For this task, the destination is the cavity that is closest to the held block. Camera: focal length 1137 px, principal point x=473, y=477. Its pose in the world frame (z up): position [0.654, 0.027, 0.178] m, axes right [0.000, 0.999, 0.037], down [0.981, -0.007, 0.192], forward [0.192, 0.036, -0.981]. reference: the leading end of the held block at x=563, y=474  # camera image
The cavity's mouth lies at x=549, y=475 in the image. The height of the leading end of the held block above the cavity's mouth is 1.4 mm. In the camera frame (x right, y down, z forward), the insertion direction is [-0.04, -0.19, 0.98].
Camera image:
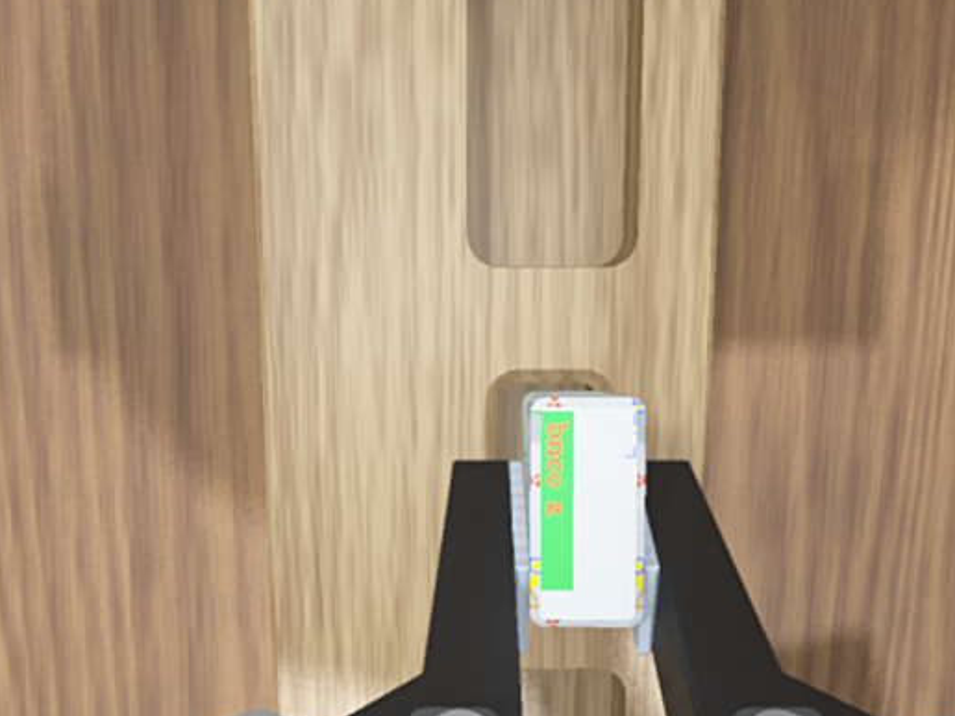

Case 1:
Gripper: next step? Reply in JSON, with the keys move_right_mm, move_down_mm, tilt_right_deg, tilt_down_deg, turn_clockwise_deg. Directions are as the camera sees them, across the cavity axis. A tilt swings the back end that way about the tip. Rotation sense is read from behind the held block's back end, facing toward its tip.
{"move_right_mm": -1.7, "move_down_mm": 0.3, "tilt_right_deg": 3, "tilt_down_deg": 6, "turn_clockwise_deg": 0}

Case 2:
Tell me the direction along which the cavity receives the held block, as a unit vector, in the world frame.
[0.00, 0.00, -1.00]

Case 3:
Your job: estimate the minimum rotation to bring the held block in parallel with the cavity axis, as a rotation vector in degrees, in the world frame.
[-3, 6, 0]
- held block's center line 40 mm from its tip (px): x=587, y=514
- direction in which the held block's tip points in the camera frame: [0.02, -0.09, 1.00]
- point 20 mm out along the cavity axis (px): x=568, y=509
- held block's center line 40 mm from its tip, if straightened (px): x=613, y=557
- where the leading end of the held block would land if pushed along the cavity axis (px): x=562, y=472
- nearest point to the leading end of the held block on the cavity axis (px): x=550, y=477
